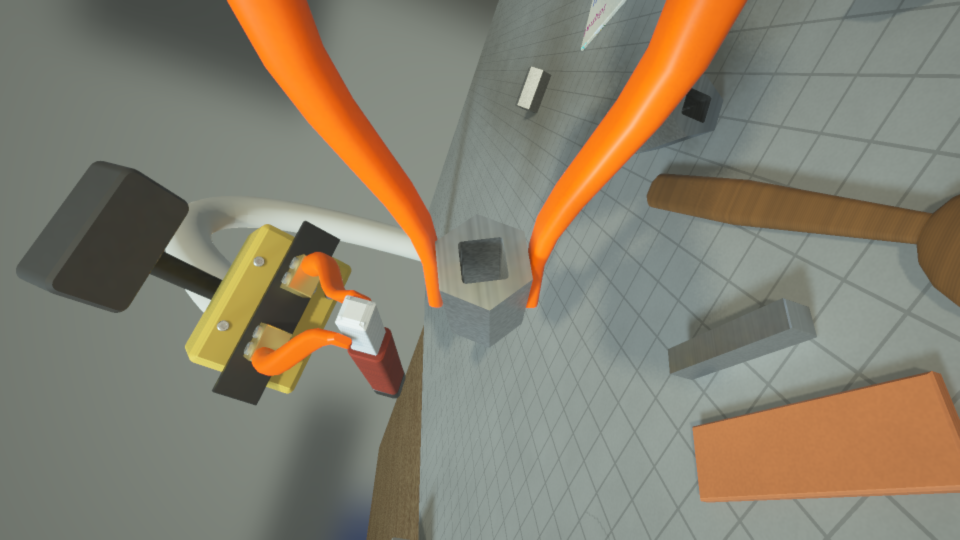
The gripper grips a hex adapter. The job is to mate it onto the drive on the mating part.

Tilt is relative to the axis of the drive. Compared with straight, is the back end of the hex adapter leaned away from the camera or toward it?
Toward the camera
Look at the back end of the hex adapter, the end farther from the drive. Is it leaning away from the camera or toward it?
Toward it
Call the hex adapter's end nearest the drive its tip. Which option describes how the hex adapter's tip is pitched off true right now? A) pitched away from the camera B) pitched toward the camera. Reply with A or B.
A
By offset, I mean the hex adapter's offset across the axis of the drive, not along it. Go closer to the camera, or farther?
Farther.
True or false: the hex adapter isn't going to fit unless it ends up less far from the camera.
False
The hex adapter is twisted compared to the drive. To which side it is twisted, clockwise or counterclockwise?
Counterclockwise
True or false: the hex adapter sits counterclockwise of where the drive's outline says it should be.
True.
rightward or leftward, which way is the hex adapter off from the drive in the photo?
rightward
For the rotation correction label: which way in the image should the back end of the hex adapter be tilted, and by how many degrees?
Right, 6.0°
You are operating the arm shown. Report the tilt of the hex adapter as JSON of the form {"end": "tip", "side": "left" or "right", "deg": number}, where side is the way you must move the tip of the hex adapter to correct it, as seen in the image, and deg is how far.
{"end": "tip", "side": "left", "deg": 6.0}
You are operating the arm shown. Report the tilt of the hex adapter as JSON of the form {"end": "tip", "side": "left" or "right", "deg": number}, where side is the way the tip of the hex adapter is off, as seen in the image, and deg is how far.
{"end": "tip", "side": "right", "deg": 6.0}
